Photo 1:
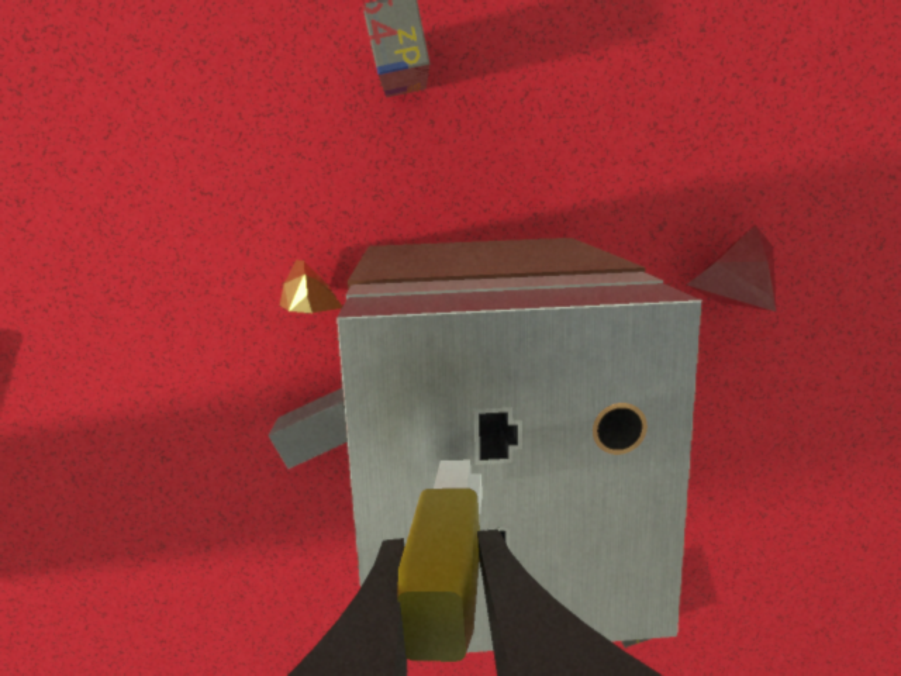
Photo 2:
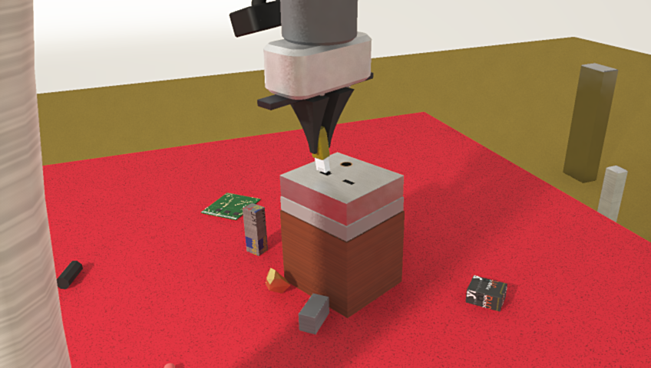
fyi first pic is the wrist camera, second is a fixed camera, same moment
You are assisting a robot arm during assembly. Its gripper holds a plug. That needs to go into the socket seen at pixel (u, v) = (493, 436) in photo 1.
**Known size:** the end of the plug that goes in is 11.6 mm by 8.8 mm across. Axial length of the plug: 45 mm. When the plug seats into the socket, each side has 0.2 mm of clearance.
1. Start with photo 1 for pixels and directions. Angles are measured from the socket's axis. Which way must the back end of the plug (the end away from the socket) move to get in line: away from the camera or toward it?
Away from the camera

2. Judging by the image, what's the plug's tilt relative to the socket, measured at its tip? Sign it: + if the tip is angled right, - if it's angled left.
9°

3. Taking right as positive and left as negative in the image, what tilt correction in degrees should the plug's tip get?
-9°

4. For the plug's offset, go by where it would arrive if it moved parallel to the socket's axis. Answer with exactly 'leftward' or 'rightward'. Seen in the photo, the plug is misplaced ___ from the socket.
leftward

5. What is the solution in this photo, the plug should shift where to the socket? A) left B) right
B

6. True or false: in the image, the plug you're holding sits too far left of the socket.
True

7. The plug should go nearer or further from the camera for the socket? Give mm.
Nearer, 5 mm.

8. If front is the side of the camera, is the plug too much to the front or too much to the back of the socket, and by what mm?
Too much to the back, 5 mm.

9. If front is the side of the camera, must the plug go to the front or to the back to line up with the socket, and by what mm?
To the front, 5 mm.
